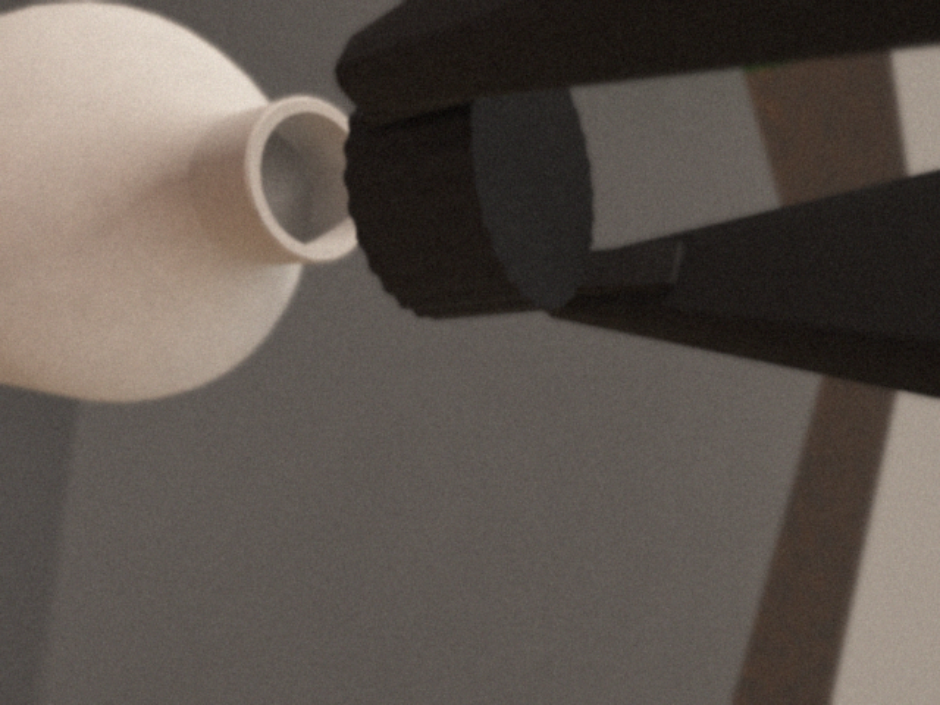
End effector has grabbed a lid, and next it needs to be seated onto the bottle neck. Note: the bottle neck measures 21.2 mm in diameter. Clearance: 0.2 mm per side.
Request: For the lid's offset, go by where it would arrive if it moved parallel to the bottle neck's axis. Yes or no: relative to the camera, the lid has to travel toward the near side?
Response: No
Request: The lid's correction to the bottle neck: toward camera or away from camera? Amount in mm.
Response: Away from camera, 4 mm.
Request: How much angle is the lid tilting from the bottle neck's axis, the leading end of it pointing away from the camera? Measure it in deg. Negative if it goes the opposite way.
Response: -9
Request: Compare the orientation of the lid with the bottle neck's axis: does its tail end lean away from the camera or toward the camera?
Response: Away
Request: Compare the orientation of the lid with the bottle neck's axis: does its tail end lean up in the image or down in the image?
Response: Up
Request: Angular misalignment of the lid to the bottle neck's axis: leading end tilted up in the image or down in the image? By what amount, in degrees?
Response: Down, 3°
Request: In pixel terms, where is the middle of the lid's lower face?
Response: [426, 196]
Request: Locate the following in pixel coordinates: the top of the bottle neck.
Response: [317, 180]
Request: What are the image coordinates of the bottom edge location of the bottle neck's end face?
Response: [331, 258]
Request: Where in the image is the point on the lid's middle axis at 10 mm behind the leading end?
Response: [506, 181]
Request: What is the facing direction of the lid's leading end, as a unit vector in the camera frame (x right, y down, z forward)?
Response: [-0.85, 0.05, 0.52]
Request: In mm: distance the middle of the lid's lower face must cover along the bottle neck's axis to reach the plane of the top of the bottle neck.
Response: 22 mm
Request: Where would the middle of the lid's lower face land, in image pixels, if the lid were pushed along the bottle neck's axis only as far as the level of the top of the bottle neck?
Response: [300, 211]
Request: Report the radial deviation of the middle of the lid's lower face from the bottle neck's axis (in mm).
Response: 5 mm
